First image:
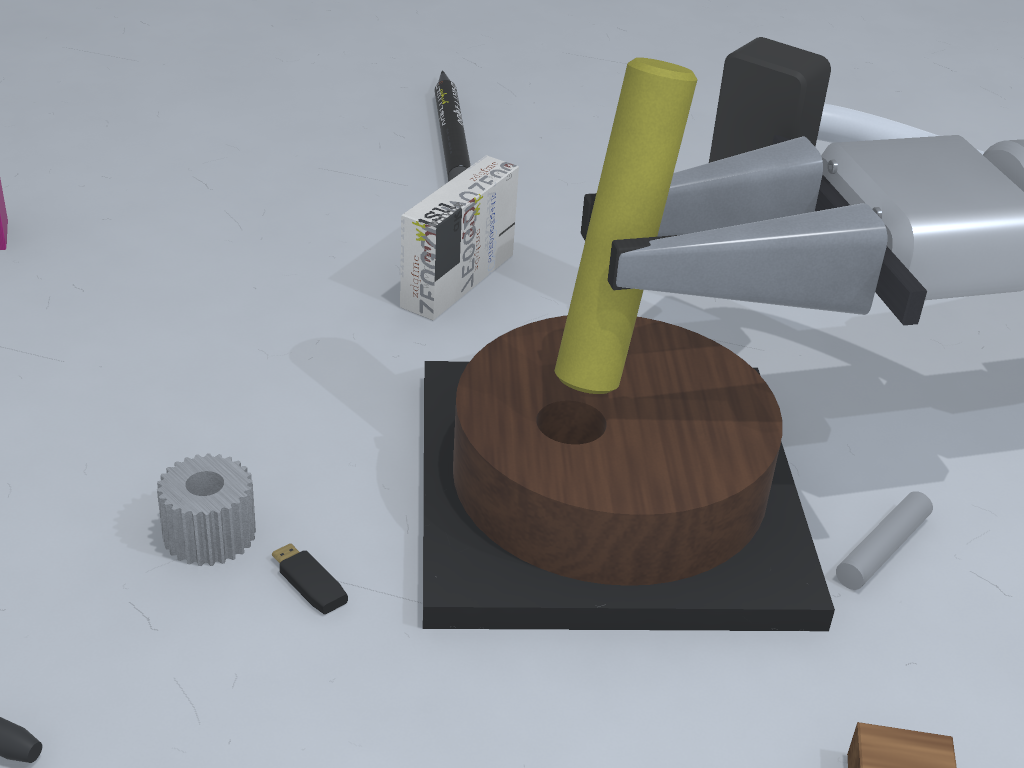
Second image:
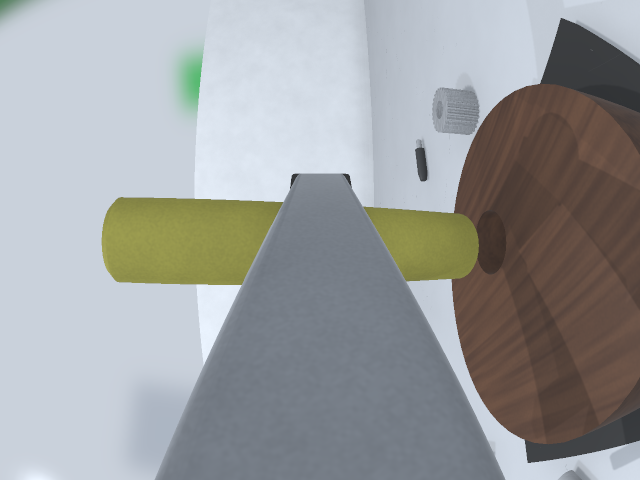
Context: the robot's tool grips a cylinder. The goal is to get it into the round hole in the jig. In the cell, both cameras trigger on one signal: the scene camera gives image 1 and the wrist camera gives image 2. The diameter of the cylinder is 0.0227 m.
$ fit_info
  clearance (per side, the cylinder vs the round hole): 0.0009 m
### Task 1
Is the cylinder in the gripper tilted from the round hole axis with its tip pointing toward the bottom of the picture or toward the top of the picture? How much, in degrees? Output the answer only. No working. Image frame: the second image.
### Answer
Down, 1 degree
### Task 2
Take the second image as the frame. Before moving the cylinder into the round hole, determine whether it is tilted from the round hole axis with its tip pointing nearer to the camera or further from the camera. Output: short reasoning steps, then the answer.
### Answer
If it were straight, the cylinder would be seen about 65° from end-on
It's seen about 48° from end-on
Its rear end leans 65 - 48 = 17° nearer to the camera, so its tip points further from the camera
=> Further
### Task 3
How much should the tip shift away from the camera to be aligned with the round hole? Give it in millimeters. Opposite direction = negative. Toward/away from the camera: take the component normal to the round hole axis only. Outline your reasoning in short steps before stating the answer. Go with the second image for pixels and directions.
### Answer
The second image: tip at [460, 246], round hole at [489, 242]
The first image: tip at [585, 382], round hole at [571, 422]
Let g be the gap along the axis, d the offset away from the second image's camera, and s the offset downward in the second image
s ≈ 1.3 mm
In the second image it looks 10.5 mm out along the axis: 0.87 g + 0.5 d = 10.5
In the first image it looks 13.9 mm out along the axis: 0.79 g - 0.54 d - 0.3 s = 13.9
Solving: g = 14.8 mm, d = -4.8 mm
=> 4.8
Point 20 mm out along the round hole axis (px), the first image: [576, 375]
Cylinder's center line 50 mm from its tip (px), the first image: [619, 244]
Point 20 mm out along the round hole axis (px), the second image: [442, 242]
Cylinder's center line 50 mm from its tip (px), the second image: [326, 244]
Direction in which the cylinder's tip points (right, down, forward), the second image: [0.96, 0.02, 0.29]
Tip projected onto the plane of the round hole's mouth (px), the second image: [495, 245]
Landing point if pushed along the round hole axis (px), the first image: [581, 416]
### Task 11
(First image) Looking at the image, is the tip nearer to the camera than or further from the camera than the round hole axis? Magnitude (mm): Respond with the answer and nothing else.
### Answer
Further, 3.5 mm
